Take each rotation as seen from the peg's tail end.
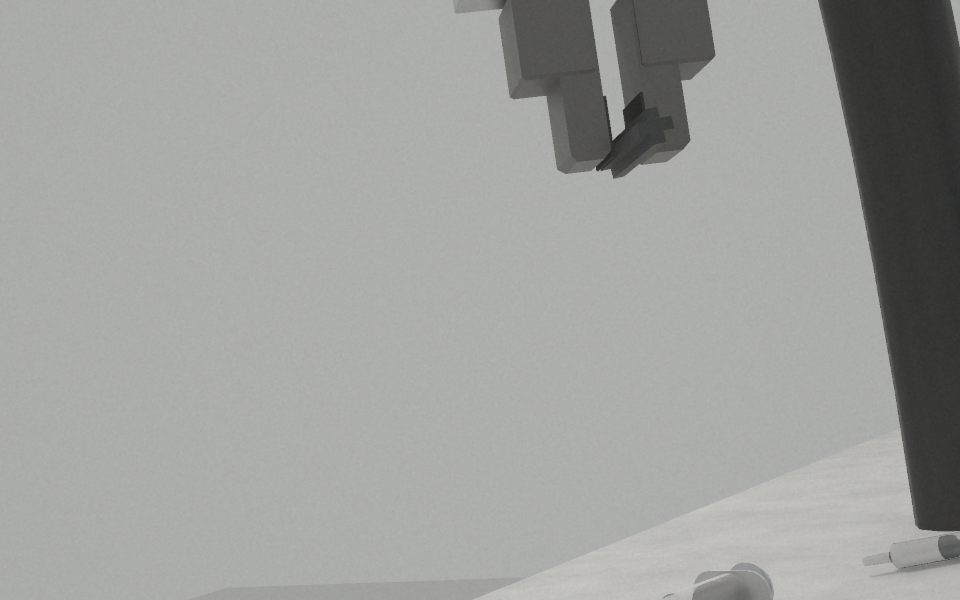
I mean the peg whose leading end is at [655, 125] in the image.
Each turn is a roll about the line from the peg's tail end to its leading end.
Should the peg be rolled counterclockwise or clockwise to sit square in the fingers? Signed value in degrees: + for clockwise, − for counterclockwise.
-6

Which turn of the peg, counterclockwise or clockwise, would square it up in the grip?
counterclockwise
